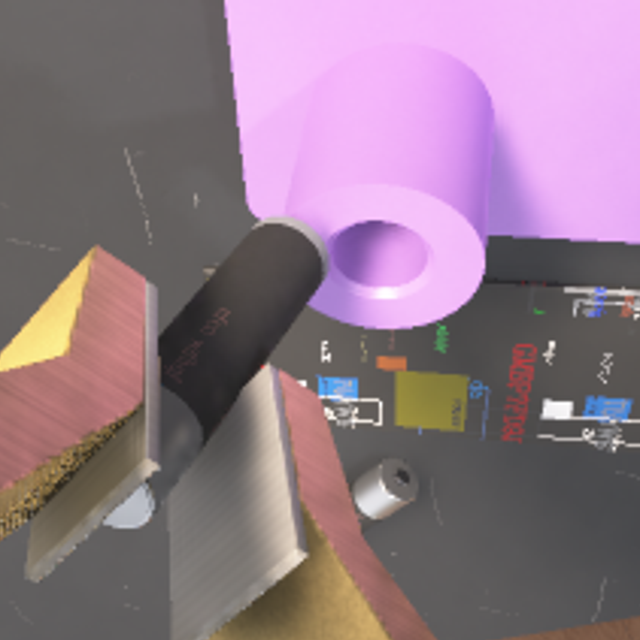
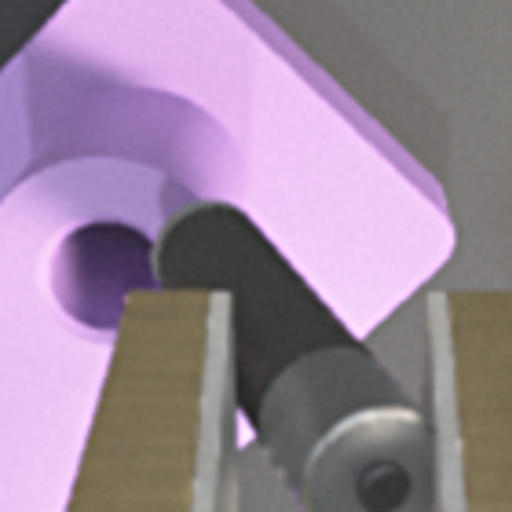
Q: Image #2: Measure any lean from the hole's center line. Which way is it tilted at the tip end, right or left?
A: left
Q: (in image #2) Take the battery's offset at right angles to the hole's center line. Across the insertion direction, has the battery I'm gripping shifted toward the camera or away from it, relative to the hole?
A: It has shifted toward the camera.
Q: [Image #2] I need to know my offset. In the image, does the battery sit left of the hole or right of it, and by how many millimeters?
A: Right of it, 8 mm
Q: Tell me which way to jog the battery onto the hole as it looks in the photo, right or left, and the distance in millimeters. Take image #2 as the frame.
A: Left, 8 millimeters
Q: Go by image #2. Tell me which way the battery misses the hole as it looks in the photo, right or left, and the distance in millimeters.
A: Right, 8 millimeters
